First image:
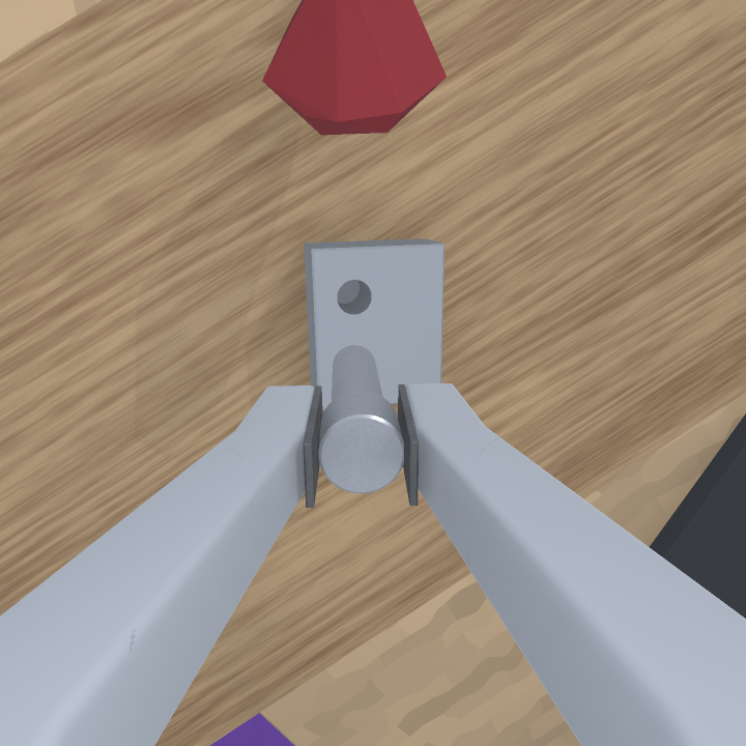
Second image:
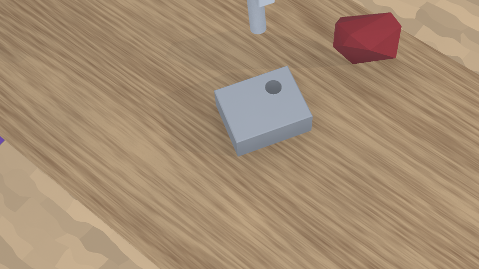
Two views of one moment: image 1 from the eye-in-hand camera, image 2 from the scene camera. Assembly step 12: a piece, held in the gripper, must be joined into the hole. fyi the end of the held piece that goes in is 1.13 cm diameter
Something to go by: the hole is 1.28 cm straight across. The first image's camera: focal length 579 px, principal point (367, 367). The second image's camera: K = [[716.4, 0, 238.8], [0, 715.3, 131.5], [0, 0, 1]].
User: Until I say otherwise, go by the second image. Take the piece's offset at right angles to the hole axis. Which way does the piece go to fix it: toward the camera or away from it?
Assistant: Toward the camera, 9.2 mm.
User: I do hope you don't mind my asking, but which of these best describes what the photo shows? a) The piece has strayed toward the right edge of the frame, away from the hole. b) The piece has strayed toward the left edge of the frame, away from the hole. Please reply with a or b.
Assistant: b
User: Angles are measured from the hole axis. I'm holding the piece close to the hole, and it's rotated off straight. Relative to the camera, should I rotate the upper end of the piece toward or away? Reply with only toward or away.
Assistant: toward
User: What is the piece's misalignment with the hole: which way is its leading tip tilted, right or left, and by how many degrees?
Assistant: Right, 3 degrees
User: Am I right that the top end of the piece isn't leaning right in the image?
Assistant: Yes
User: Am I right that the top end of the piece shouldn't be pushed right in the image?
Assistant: No
